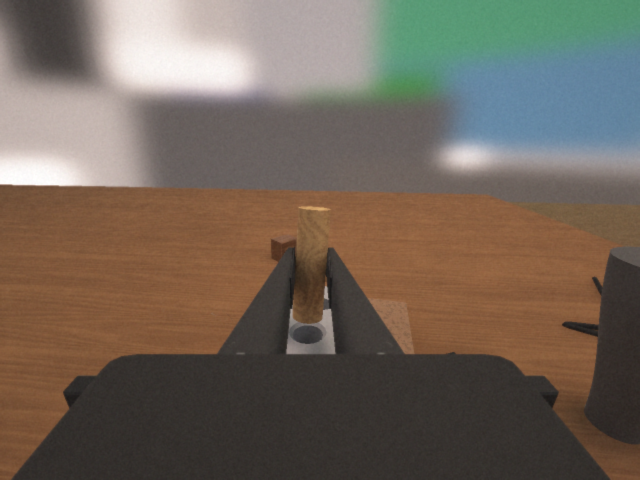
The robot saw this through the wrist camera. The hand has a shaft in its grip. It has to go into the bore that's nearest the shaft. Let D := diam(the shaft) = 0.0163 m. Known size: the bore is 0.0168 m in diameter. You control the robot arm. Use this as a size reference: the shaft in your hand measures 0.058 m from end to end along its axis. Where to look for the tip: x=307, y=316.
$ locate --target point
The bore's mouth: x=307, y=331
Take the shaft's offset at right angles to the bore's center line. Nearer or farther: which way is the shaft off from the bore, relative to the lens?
Nearer
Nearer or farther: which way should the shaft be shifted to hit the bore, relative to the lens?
Farther
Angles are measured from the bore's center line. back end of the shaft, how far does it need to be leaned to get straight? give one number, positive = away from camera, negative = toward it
-7°
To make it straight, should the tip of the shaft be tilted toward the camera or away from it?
The tip should be tilted 7° away from the camera.
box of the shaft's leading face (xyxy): [292, 309, 322, 323]
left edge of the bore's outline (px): x=292, y=331
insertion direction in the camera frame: [0.00, 0.96, 0.29]
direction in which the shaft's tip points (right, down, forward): [-0.06, 0.98, 0.17]
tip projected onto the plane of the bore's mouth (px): x=307, y=333
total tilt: 8 degrees
